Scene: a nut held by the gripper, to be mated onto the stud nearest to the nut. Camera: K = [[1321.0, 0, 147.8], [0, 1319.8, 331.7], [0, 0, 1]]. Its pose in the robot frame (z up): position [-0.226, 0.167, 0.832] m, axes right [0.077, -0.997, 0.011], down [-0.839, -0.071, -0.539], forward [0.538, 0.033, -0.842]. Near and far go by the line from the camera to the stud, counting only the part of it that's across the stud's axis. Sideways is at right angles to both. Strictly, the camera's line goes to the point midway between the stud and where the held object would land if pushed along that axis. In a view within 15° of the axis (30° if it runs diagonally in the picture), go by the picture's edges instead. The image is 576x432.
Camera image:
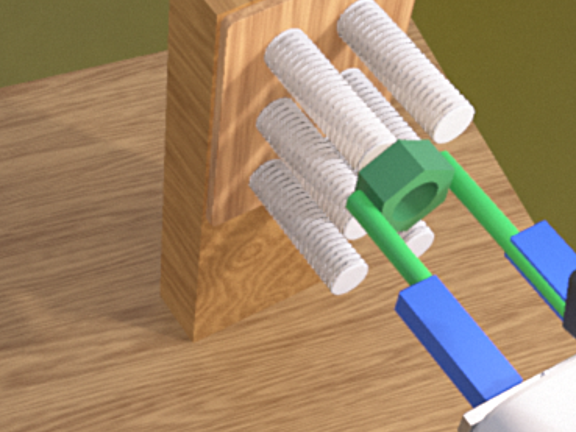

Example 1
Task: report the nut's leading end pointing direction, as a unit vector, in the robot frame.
[0.83, 0.56, 0.01]
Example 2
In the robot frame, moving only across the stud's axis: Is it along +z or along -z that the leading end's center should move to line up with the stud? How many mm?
0.0 mm
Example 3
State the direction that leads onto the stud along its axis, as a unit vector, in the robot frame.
[0.83, 0.56, 0.00]
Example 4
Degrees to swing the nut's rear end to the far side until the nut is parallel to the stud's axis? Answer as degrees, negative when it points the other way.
0
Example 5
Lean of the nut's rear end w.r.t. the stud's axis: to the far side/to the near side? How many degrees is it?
0°
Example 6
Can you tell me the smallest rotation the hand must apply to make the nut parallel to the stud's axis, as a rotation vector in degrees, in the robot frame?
[0, 0, 0]
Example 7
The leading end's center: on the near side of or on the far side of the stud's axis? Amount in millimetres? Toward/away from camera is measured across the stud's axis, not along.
0.0 mm
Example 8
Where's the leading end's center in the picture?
(389, 170)
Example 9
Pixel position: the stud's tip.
(379, 159)
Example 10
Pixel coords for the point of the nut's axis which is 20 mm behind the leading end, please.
(415, 201)
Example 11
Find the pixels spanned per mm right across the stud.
2.2
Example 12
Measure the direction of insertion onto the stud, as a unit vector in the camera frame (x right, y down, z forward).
[-0.49, -0.73, 0.46]
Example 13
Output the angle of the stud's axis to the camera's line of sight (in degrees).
62°
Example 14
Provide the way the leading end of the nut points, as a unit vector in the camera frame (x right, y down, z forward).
[-0.49, -0.74, 0.46]
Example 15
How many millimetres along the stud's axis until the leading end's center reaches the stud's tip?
7.7 mm
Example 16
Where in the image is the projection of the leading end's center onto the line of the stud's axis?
(389, 170)
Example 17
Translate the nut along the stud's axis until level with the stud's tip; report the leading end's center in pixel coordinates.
(379, 159)
